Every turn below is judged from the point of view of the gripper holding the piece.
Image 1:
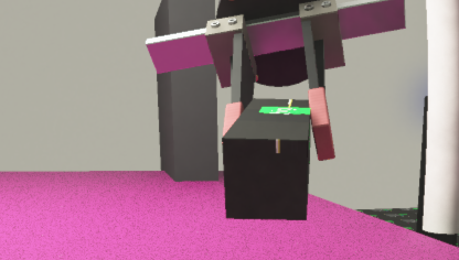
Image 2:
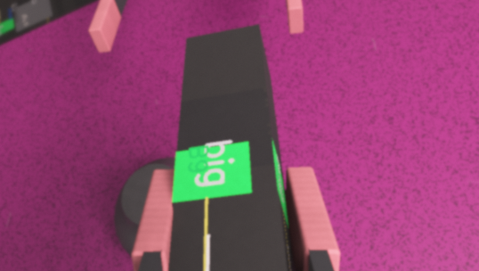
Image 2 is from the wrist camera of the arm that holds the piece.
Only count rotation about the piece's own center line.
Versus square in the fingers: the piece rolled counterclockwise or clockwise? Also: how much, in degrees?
11° counterclockwise
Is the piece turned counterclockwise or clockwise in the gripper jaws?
counterclockwise
